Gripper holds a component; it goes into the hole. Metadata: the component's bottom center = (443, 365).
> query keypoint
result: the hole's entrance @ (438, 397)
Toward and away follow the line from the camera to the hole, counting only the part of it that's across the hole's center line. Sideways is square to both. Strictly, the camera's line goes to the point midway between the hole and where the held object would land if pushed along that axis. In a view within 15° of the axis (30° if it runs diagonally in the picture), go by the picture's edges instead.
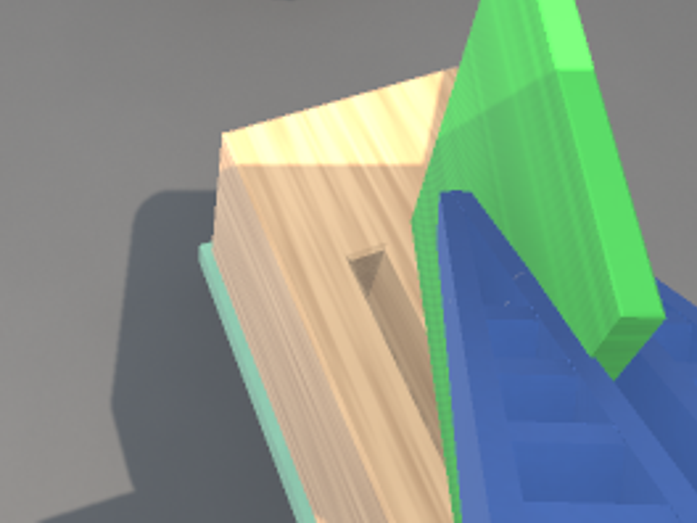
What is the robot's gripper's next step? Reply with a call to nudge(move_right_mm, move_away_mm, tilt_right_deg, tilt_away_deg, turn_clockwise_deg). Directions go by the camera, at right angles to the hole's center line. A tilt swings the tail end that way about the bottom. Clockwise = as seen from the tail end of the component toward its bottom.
nudge(1.1, -2.0, 1, 3, -19)

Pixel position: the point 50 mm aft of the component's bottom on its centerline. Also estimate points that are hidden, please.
(544, 149)

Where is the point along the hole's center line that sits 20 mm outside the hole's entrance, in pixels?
(476, 326)

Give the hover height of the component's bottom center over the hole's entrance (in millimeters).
3.4 mm

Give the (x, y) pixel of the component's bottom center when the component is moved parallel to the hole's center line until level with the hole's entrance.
(437, 376)

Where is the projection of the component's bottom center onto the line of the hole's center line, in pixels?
(444, 386)

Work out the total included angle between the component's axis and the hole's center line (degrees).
3 degrees

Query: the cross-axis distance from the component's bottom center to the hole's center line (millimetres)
2.3 mm
